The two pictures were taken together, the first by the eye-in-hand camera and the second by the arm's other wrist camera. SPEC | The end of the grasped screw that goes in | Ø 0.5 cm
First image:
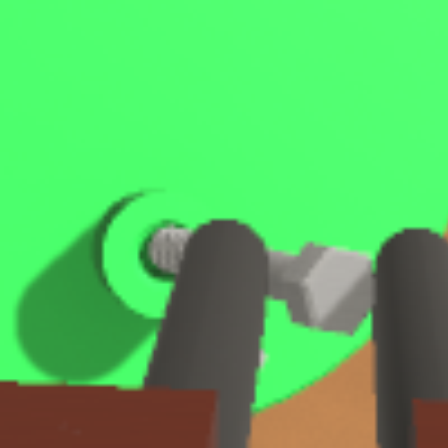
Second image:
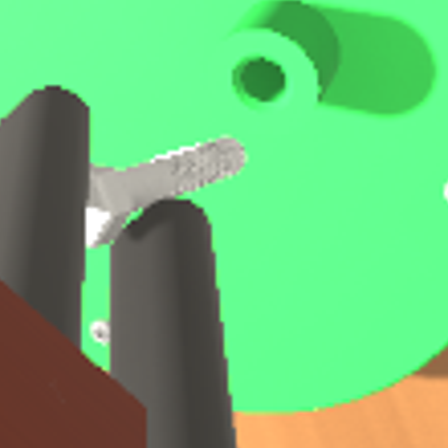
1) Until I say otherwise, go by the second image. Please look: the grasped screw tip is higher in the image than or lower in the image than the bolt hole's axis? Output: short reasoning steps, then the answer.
Tip at (229, 155), bolt hole at (262, 83)
Gap along the axis ≈ 16.3 mm
Pushed straight in, it lands at (264, 102)
Its miss has a component of 18.3 px down in the image
Scale that way ≈ 6.71 px/mm
Offset = 18.3 / 6.71 = 2.7 mm
So: lower
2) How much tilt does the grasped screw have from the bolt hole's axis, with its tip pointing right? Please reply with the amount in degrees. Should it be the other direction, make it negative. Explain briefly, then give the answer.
Tip at (229, 155)
30 mm back along its center line: (106, 198)
If it were straight, that would be at (146, 280)
The difference has a component of 46.6 px left
At about 8.89 px/mm, that's 46.6 / 8.89 = 5.2 mm
Its back end leans asin(5.2 / 30) = 10° that way, so its tip points right
So: +10
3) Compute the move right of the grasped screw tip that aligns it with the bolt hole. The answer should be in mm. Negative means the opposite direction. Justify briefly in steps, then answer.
Tip at (229, 155), bolt hole at (262, 83)
Gap along the axis ≈ 16.3 mm
Pushed straight in, it lands at (264, 102)
Its miss has a component of 3.4 px right
Scale that way ≈ 7.25 px/mm
Offset = 3.4 / 7.25 = 0.5 mm
So: -0.5
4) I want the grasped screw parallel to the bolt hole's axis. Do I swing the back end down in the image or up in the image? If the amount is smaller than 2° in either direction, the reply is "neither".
down
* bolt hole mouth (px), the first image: (167, 255)
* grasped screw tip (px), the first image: (168, 248)
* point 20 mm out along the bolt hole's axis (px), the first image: (194, 264)
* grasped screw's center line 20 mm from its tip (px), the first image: (257, 270)
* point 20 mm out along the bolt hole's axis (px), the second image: (217, 148)
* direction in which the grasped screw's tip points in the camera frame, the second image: [0.53, 0.01, 0.85]
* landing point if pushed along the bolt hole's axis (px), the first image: (148, 242)
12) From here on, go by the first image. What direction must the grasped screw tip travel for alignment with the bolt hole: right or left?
right
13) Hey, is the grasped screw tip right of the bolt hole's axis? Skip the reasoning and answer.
no
